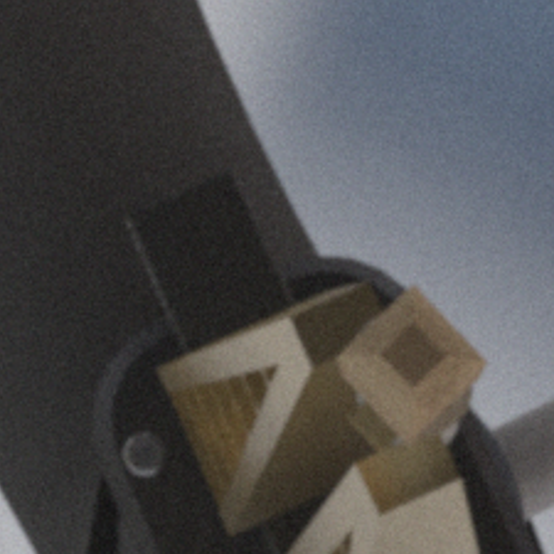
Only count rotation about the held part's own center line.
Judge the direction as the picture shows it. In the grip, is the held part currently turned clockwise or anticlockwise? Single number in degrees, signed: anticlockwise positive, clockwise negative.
18.6
